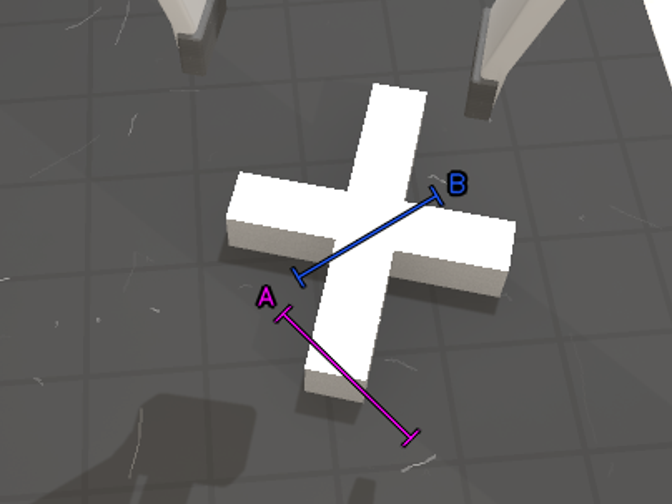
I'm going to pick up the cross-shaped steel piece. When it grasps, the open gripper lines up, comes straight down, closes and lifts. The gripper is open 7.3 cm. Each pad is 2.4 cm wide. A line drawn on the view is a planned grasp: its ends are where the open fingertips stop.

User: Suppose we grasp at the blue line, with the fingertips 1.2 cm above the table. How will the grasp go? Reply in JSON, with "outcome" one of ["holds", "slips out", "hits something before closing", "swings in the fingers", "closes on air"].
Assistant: {"outcome": "holds"}
